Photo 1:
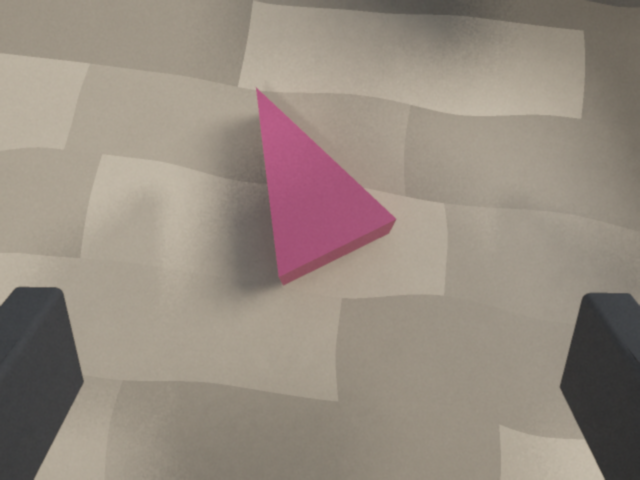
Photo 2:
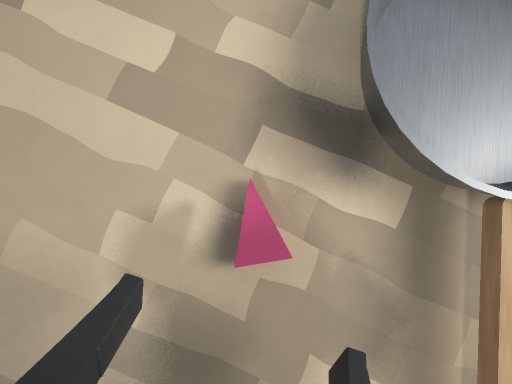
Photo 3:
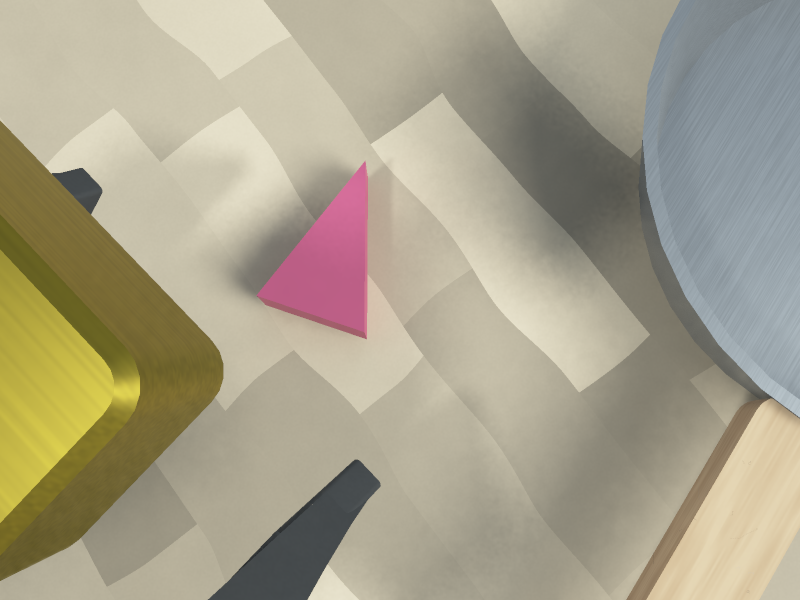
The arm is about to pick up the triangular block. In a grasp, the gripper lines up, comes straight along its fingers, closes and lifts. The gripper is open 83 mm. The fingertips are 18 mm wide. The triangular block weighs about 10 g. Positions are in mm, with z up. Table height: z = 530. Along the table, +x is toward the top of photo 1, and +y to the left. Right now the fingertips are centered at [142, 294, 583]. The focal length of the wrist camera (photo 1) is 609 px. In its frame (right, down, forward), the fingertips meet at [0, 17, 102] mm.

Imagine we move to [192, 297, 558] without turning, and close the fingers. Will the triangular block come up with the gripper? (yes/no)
no
